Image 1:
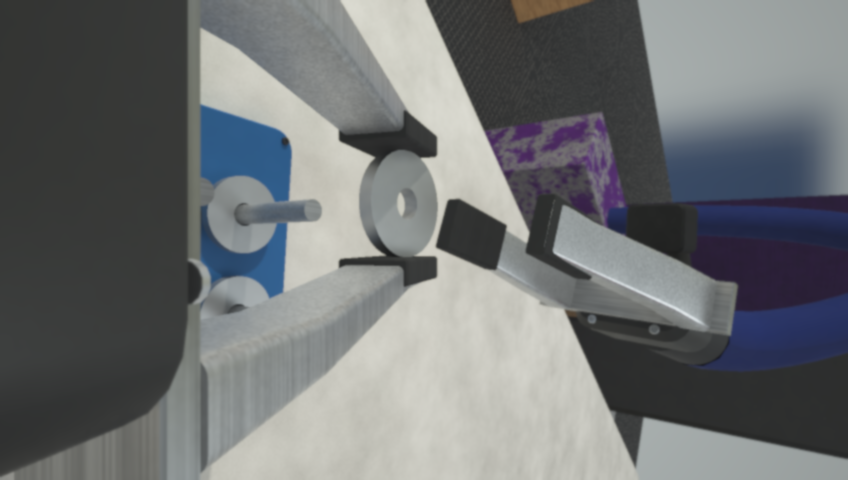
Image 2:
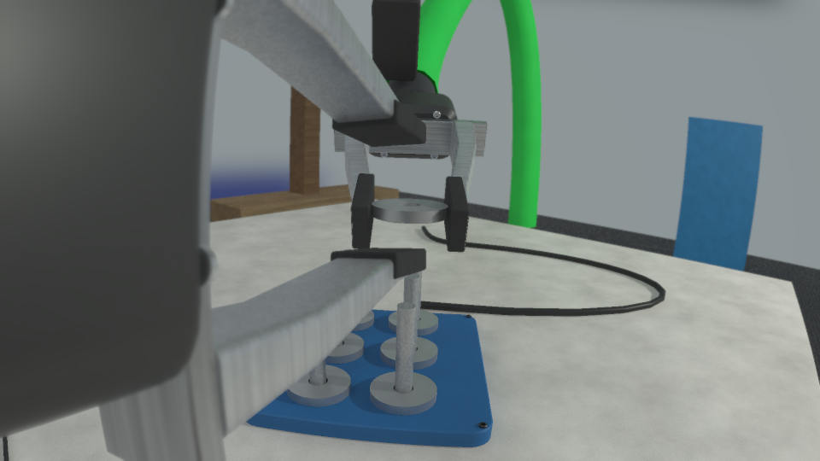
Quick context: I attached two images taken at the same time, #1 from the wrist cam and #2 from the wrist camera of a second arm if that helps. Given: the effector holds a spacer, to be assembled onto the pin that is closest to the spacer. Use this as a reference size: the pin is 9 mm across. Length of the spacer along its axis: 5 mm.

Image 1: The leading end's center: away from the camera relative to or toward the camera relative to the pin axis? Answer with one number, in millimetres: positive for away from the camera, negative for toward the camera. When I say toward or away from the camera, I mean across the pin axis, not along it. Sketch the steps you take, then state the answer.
Image 1: leading end at (394, 204), pin at (313, 210)
Image 2: leading end at (409, 216), pin at (406, 305)
Let g be the gap along the axis, d the offset away from image 1's camera, and s the offset downward in image 1
s ≈ -0.2 mm
In image 1 it looks 26.7 mm out along the axis: 0.65 g + 0.76 d = 26.7
In image 2 it looks 41.1 mm out along the axis: 0.93 g - 0.38 d - 0.05 s = 41.1
Solving: g = 43.4 mm, d = -2.0 mm
Answer: -2.0
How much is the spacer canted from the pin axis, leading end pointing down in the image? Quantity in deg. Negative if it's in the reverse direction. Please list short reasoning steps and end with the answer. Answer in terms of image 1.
Leading end at (394, 204)
10 mm back along its center line: (418, 203)
If it were straight, that would be at (418, 203)
The difference has a component of 0.0 px down in the image
At about 3.11 px/mm, that's 0.0 / 3.11 = 0.0 mm
Its tail end leans asin(0.0 / 10) = 0° that way
Answer: 0
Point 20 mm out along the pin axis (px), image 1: (349, 208)
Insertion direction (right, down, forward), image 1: [-0.80, 0.00, 0.60]
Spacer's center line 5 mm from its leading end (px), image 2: (409, 205)
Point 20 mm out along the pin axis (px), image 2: (407, 266)
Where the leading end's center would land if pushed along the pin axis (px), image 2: (406, 304)
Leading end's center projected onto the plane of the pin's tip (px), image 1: (309, 210)
